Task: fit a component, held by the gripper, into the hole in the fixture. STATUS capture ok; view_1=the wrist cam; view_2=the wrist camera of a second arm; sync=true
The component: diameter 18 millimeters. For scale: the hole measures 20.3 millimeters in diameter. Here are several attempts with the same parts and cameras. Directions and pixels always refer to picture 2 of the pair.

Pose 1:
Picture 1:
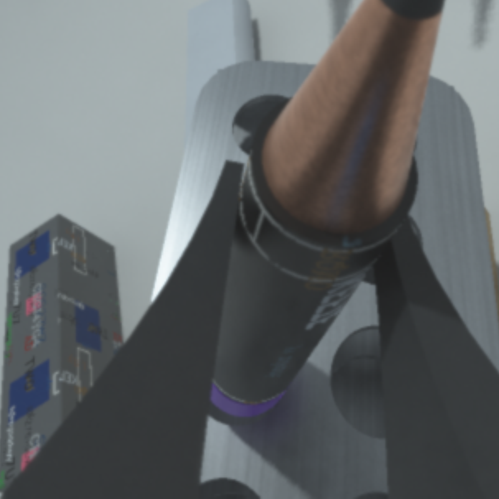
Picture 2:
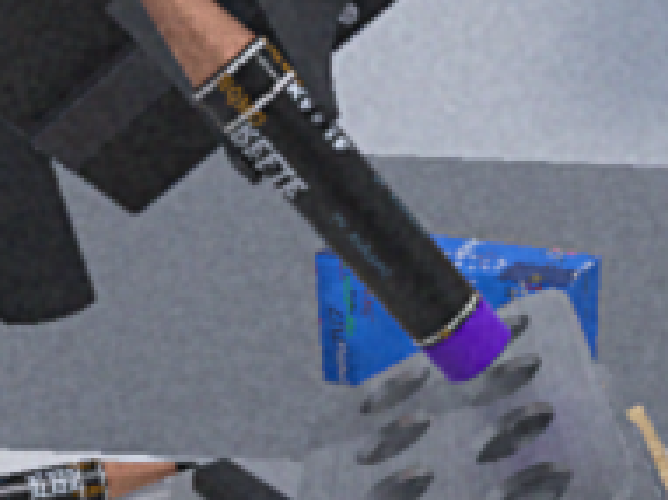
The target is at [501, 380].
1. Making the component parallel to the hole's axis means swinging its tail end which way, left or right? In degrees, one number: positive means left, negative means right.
-9

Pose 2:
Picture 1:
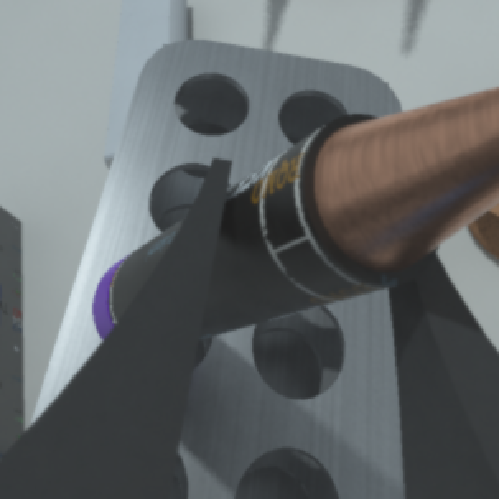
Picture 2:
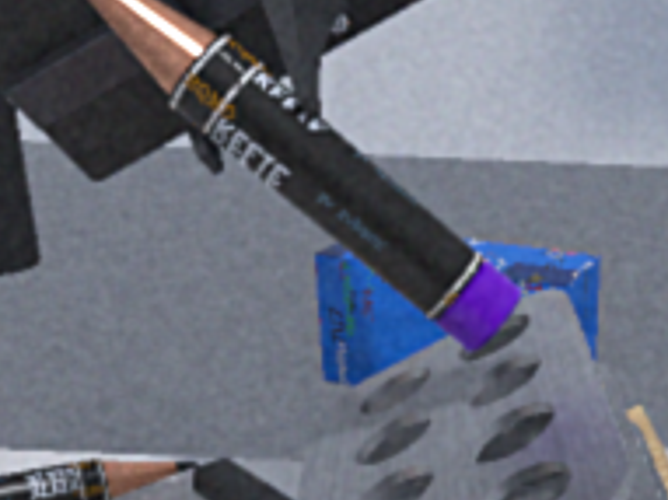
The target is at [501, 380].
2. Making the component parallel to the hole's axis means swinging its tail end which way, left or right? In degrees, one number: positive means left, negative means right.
-19

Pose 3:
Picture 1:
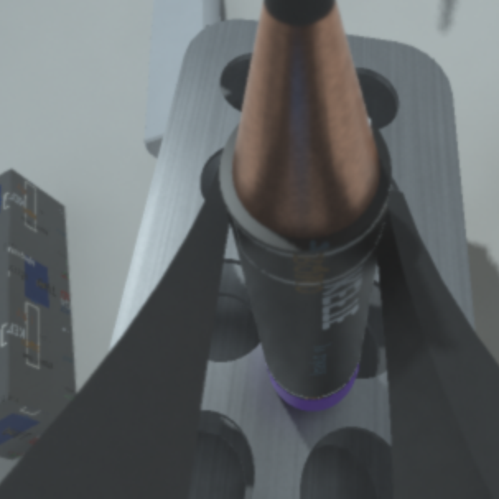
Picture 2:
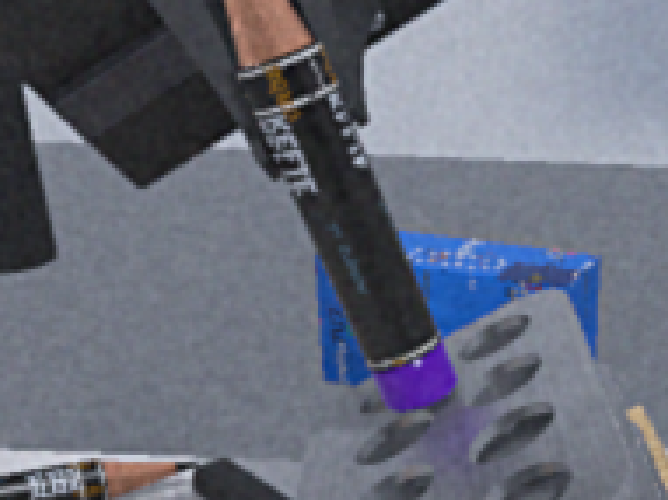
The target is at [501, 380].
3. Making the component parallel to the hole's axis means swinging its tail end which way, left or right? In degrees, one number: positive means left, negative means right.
9

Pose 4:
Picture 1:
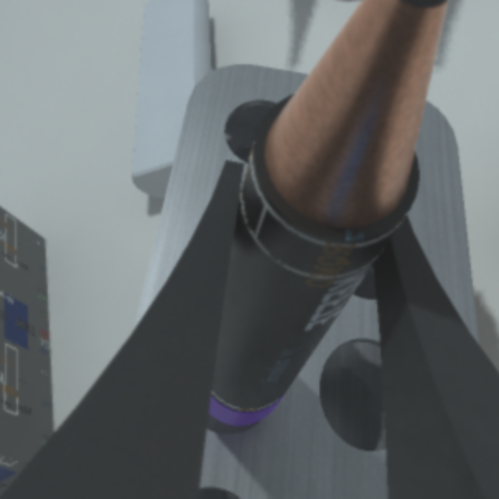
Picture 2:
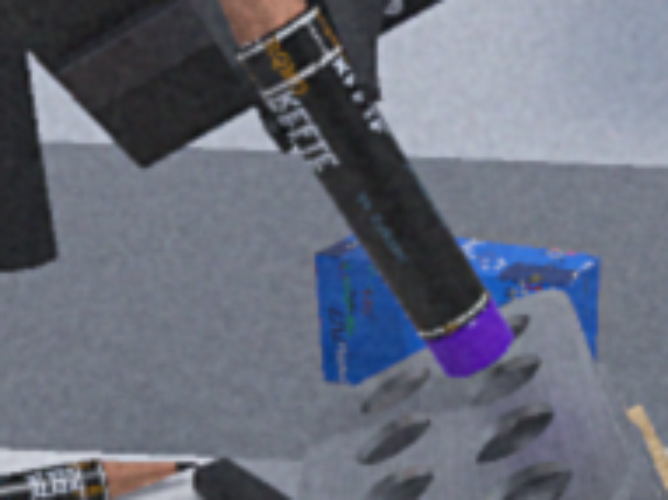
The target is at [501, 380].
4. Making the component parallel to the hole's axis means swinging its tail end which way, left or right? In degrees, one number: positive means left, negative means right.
-1

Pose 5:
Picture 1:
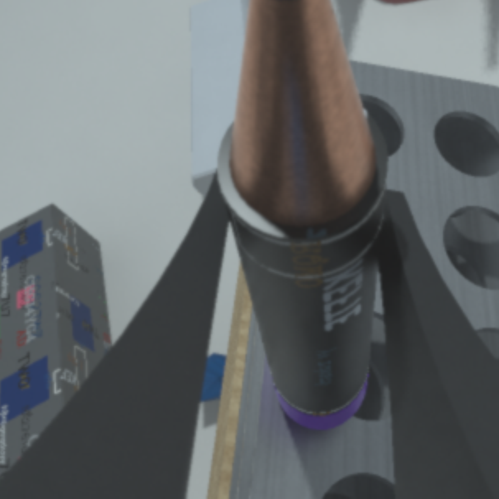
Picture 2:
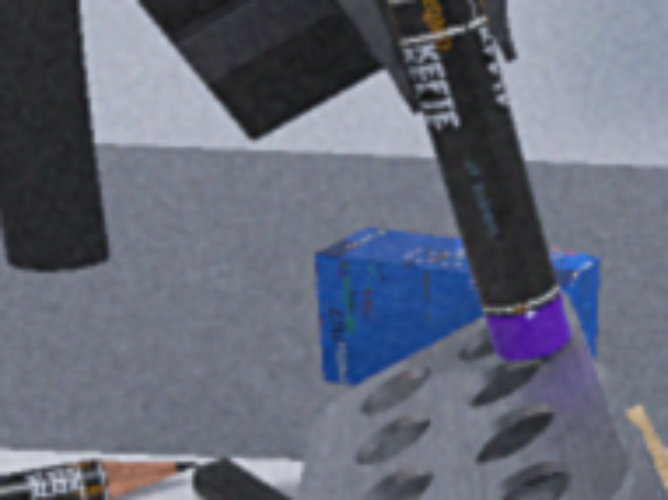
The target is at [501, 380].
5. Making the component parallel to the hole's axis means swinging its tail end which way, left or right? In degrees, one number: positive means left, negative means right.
13
